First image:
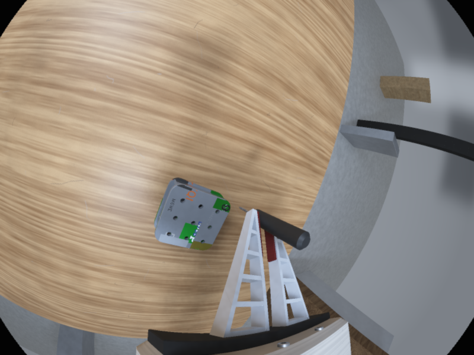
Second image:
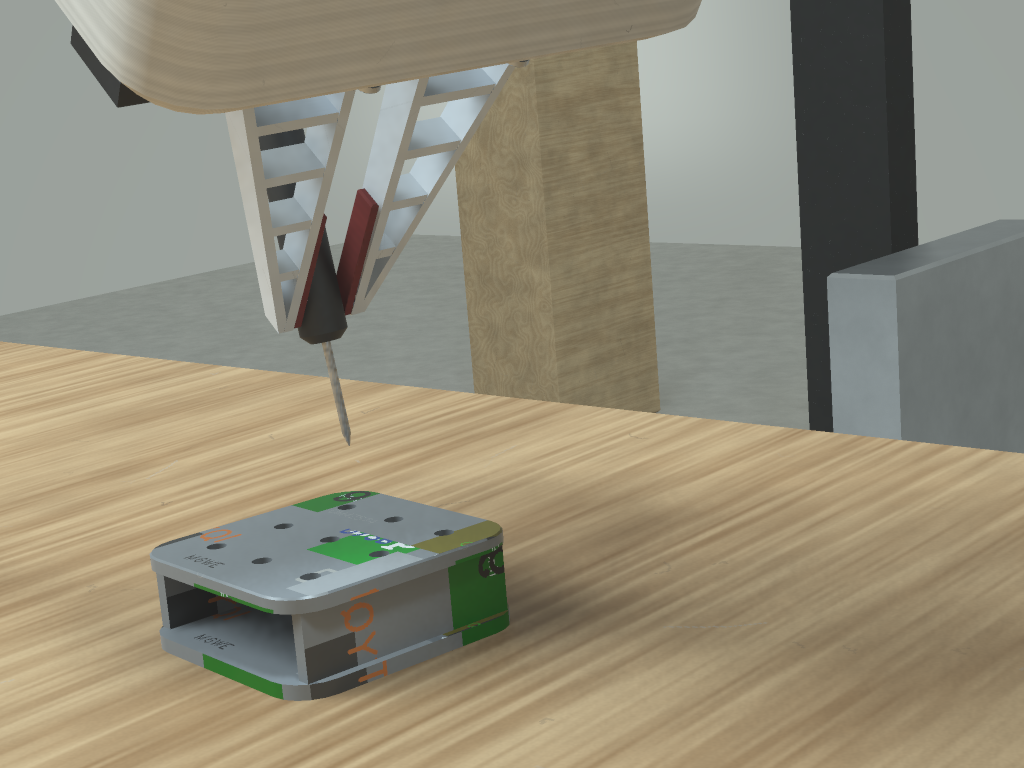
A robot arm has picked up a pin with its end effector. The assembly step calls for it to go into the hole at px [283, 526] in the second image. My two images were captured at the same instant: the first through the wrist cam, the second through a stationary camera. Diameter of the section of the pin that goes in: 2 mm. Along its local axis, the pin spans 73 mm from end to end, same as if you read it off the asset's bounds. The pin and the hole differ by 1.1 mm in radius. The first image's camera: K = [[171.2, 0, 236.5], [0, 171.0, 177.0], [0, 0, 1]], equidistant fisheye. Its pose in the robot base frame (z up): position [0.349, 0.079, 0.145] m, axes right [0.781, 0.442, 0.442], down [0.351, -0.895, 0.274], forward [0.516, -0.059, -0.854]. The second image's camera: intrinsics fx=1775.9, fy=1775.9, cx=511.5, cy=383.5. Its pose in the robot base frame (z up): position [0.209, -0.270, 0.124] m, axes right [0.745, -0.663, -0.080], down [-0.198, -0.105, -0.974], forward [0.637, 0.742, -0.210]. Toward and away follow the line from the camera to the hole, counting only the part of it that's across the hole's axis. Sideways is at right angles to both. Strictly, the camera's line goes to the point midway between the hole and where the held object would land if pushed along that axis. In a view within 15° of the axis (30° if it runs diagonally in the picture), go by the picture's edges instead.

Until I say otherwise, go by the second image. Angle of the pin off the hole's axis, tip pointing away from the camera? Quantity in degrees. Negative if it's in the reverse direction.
-6

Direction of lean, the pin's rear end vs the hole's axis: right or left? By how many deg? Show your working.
Tip at (349, 445)
50 mm back along its center line: (300, 227)
If it were straight, that would be at (326, 224)
The difference has a component of 26.4 px left
At about 4.57 px/mm, that's 26.4 / 4.57 = 5.8 mm
Its rear end leans asin(5.8 / 50) = 7° that way, so its tip points right
Answer: left, 7 degrees

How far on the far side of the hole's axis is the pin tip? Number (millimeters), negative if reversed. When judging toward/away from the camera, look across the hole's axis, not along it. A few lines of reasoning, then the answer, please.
The second image: tip at (349, 445), hole at (283, 526)
The first image: tip at (238, 206), hole at (200, 206)
Let g be the gap along the axis, d the offset away from the second image's camera, and s the offset to the right in the second image
s ≈ 15.9 mm
In the second image it looks 16.1 mm out along the axis: 0.96 g + 0.27 d - 0.01 s = 16.1
In the first image it looks 27.3 mm across the axis (right is positive): 1.0 d + 0.06 s = 27.3
Solving: g = 9.5 mm, d = 26.3 mm
Answer: 26.3
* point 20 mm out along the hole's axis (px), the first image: (208, 218)
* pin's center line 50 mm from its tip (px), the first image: (277, 227)
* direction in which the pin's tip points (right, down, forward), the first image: [-0.47, -0.12, 0.87]
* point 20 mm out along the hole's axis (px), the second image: (273, 434)
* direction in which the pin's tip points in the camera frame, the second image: [0.21, 0.97, 0.12]
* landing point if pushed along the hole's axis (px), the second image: (353, 485)
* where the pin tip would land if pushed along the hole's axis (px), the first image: (234, 202)
